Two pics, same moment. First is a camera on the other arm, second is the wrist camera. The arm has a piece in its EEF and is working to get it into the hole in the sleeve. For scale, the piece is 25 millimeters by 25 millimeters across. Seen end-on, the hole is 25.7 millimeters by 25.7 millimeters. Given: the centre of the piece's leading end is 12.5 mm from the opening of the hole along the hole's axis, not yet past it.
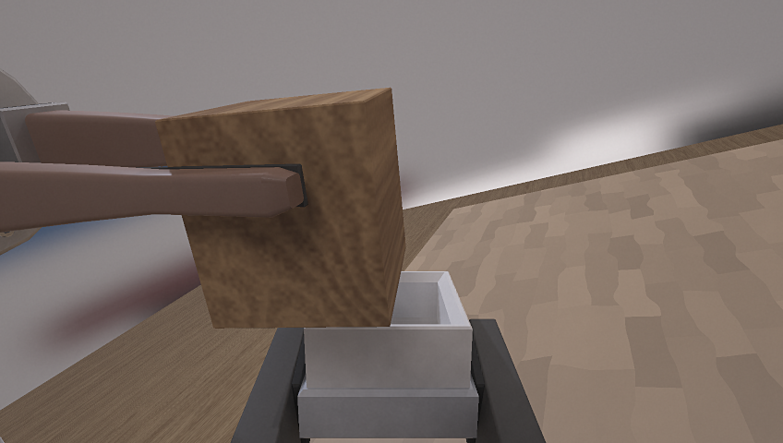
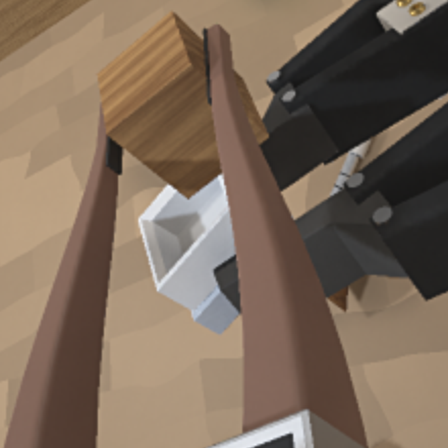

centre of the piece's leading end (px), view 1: [323, 282]
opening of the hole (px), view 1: [388, 294]
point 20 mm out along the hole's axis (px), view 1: [388, 208]
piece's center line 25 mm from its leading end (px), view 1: [297, 128]
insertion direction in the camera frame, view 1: [0.00, 0.98, 0.21]
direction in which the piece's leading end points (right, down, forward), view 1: [0.10, 0.94, 0.34]
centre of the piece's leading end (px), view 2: [217, 137]
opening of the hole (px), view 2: [182, 210]
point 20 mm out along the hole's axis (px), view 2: [125, 174]
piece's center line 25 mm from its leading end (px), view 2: [151, 78]
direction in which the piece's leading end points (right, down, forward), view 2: [0.65, 0.60, 0.47]
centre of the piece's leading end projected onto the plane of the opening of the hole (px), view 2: [253, 161]
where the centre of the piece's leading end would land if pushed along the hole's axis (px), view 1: [326, 352]

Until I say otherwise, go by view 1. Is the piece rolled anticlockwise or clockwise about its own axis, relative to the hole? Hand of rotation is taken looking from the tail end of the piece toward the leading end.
clockwise

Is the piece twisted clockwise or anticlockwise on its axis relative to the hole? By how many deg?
clockwise, 7°

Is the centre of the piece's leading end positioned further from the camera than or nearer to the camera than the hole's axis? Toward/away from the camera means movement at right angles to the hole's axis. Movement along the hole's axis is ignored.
nearer

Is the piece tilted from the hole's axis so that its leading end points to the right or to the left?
right

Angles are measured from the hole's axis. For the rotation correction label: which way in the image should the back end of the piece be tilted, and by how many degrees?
Right, 6°

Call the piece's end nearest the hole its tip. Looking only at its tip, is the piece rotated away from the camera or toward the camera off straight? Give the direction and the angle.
Away from the camera, 7°

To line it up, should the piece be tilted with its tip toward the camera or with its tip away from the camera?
Tilt it 7° with its tip toward the camera.

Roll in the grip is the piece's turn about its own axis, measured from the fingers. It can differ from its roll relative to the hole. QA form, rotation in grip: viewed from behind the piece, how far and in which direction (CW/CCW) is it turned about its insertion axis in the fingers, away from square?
12° CCW

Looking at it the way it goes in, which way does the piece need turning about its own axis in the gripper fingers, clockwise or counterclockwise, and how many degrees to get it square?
12° clockwise

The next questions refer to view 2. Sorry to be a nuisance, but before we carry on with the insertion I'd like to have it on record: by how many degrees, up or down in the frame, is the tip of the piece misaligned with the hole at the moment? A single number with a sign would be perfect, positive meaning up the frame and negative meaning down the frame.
-6°
